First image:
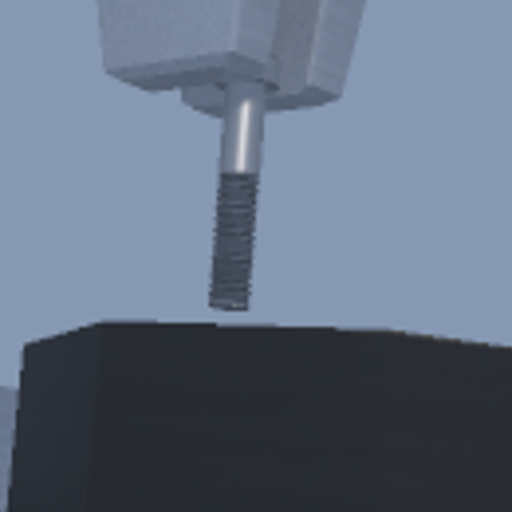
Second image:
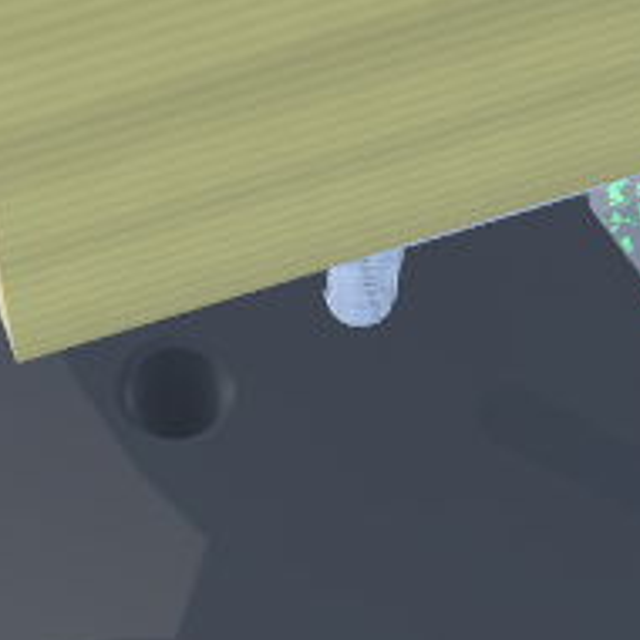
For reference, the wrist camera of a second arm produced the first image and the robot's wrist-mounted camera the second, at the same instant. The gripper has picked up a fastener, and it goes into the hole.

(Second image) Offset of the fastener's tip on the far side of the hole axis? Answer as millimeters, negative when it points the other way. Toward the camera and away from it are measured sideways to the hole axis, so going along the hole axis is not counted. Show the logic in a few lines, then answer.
The second image: tip at (359, 296), hole at (175, 389)
The first image: tip at (228, 307), hole at (324, 362)
Let g be the gap along the axis, d the offset away from the second image's camera, and s the offset to the right in the second image
s ≈ 7.8 mm
In the second image it looks 3.5 mm out along the axis: 0.43 g + 0.9 d - 0.09 s = 3.5
In the first image it looks 3.2 mm out along the axis: 0.99 g + 0.06 d - 0.1 s = 3.2
Solving: g = 3.8 mm, d = 2.8 mm
Answer: +2.8
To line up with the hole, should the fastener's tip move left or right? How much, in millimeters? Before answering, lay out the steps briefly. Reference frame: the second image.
Tip at (359, 296), hole at (175, 389)
Gap along the axis ≈ 3.8 mm
Pushed straight in, it lands at (354, 338)
Its miss has a component of 175.6 px right
Scale that way ≈ 22.52 px/mm
Offset = 175.6 / 22.52 = 7.8 mm
Answer: 7.8 mm left
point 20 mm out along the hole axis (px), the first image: (345, 68)
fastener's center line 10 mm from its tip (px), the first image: (239, 167)
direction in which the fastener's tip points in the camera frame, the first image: [-0.11, 0.98, -0.18]
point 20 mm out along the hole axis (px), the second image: (163, 131)
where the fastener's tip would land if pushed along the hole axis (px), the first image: (224, 362)
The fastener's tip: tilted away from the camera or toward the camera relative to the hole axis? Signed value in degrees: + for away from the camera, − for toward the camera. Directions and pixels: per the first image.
0
